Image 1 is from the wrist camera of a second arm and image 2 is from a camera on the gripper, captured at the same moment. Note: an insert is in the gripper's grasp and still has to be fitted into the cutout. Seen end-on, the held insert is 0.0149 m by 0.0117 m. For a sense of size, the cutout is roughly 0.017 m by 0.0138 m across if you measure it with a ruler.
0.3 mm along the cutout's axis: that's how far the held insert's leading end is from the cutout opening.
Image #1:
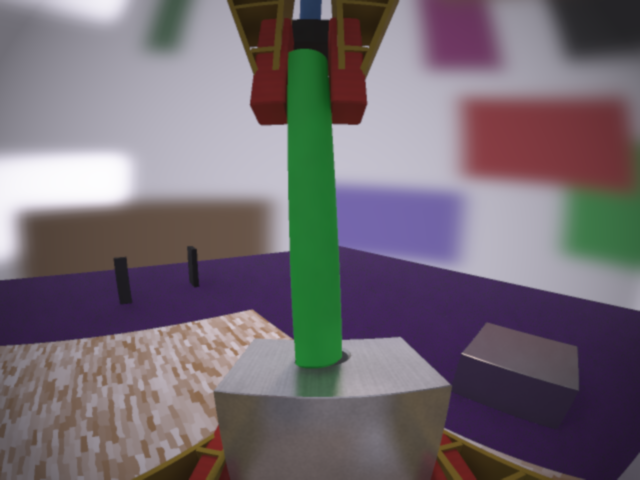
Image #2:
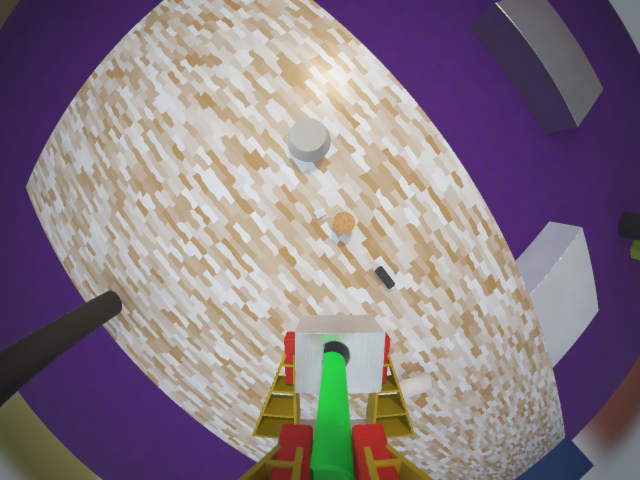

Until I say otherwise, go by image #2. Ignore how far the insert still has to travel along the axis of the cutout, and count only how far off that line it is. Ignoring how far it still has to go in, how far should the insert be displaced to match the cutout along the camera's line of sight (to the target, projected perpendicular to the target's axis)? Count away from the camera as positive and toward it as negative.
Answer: -4 mm
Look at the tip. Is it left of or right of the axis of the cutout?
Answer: left
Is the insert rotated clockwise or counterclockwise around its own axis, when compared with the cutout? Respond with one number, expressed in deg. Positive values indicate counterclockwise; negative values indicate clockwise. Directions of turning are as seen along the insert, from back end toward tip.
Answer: 0
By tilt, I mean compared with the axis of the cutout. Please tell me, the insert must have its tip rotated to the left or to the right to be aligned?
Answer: To the left.
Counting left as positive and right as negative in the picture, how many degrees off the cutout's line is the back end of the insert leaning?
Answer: 2°
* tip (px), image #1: [313, 358]
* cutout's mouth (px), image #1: [318, 354]
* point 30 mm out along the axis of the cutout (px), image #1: [318, 247]
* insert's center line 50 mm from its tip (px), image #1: [306, 169]
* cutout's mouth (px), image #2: [333, 356]
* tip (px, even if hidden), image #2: [331, 363]
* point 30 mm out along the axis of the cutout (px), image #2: [336, 380]
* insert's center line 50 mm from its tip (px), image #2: [329, 413]
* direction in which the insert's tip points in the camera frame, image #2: [0.06, 0.05, 1.00]
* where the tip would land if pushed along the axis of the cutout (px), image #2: [331, 363]
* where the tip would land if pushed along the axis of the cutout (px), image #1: [313, 359]
